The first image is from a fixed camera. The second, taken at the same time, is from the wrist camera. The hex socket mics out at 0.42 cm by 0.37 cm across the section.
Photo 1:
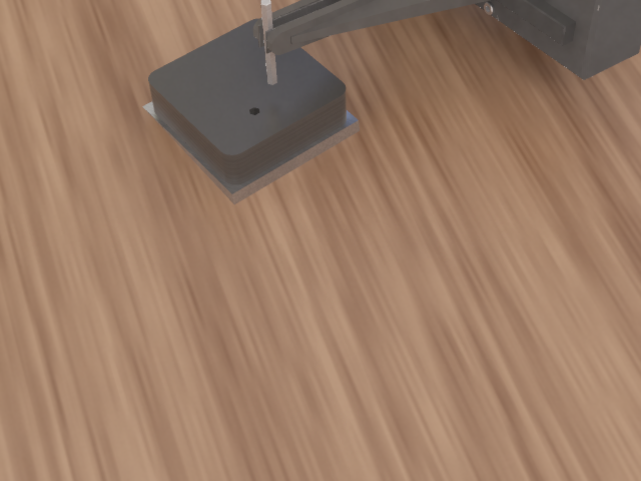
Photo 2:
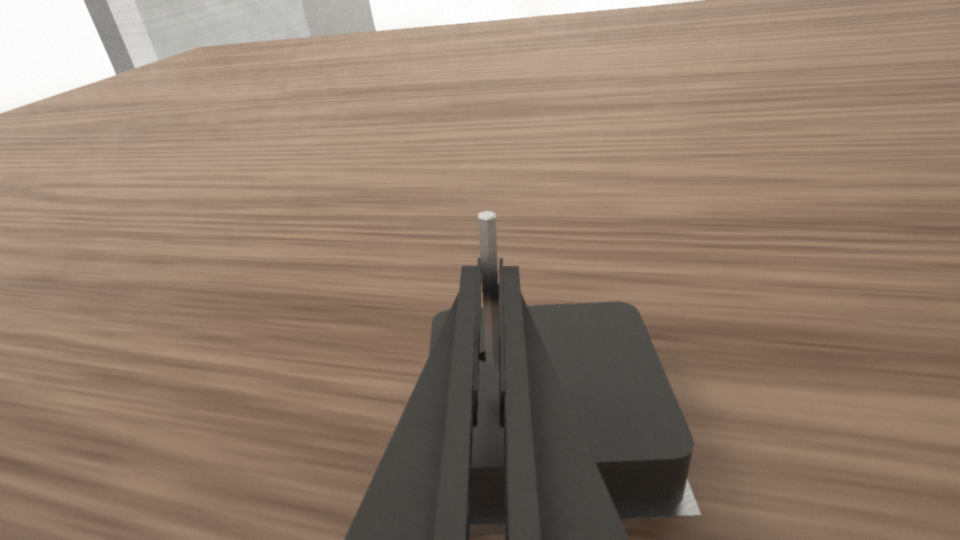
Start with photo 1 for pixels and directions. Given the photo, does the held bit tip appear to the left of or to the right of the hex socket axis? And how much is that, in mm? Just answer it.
7 mm right
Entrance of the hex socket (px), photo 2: [484, 356]
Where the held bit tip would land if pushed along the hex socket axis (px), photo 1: [273, 95]
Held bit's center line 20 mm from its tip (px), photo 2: [490, 286]
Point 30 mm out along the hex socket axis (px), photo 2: [478, 250]
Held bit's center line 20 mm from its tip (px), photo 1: [268, 39]
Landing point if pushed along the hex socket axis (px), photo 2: [494, 383]
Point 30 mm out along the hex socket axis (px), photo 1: [248, 48]
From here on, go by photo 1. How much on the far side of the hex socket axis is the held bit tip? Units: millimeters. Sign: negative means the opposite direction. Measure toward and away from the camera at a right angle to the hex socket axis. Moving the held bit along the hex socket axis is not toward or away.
7
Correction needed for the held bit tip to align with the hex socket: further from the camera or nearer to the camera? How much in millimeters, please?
7 mm nearer
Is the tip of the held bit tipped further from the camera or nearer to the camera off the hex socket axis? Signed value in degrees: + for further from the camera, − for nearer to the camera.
0
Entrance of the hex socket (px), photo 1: [254, 111]
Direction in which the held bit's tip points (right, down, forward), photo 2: [0.05, 0.86, 0.52]
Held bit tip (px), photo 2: [493, 360]
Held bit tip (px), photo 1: [272, 81]
